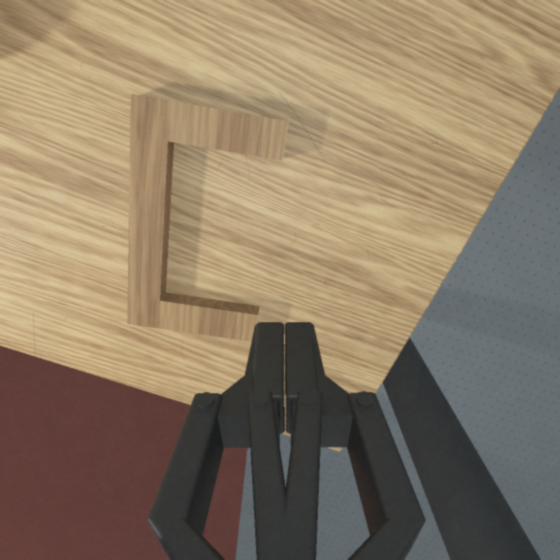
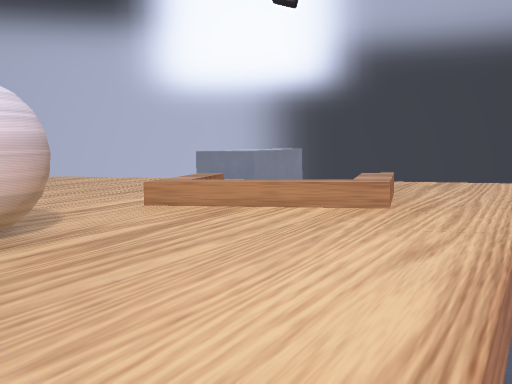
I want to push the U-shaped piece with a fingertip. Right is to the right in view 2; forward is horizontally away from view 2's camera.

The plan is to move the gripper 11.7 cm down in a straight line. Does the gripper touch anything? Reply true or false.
false
